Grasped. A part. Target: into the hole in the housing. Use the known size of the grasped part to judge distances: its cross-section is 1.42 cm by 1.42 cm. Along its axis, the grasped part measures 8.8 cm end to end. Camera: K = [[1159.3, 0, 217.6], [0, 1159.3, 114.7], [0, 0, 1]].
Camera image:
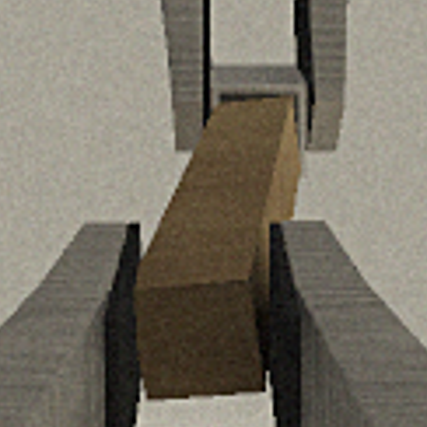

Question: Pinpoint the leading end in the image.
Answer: (258, 136)
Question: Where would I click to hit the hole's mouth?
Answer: (258, 132)
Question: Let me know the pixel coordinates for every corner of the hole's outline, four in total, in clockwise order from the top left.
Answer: (218, 92), (299, 92), (298, 171), (218, 172)
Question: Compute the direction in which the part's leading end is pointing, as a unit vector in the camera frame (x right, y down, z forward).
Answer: [0.12, -0.25, 0.96]
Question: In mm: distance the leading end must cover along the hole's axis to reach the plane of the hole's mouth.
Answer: Can't tell exactly from nearly end-on: roughly 0 to 18 mm. A look from the side would help.
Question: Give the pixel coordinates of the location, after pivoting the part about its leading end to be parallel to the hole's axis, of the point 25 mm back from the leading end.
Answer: (264, 164)
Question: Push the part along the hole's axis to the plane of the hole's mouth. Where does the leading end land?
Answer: (258, 134)
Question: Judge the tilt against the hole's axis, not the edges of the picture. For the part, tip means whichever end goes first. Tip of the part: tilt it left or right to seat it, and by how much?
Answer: Left by 6.9°
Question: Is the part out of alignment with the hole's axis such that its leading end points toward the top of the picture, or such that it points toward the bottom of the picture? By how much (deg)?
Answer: 4.9° up
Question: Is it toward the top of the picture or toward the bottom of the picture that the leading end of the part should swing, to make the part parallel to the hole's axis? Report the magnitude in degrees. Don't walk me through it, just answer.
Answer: 4.9° down
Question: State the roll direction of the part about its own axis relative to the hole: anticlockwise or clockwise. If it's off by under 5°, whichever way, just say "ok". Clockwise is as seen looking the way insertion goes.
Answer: anticlockwise
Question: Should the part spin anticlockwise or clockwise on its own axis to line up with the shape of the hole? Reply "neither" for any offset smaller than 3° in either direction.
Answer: clockwise
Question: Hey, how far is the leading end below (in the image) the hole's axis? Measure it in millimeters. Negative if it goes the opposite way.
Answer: 0.4
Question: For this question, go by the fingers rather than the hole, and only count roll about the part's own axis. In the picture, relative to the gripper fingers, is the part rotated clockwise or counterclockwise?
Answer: It's rotated counterclockwise.
